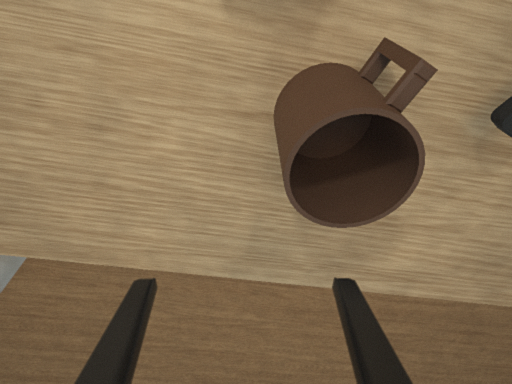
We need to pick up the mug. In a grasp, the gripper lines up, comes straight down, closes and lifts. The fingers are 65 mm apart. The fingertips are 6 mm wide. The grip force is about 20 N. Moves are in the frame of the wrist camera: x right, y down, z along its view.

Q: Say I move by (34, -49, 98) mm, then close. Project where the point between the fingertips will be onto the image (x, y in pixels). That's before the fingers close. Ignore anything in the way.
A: (301, 168)

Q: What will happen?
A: It's held firmly, and lifts cleanly.

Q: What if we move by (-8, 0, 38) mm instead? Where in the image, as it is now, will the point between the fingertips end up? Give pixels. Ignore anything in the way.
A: (230, 261)

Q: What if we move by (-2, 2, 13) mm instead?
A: (241, 278)

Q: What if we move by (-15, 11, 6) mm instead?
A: (206, 306)

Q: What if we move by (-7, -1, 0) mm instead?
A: (227, 280)
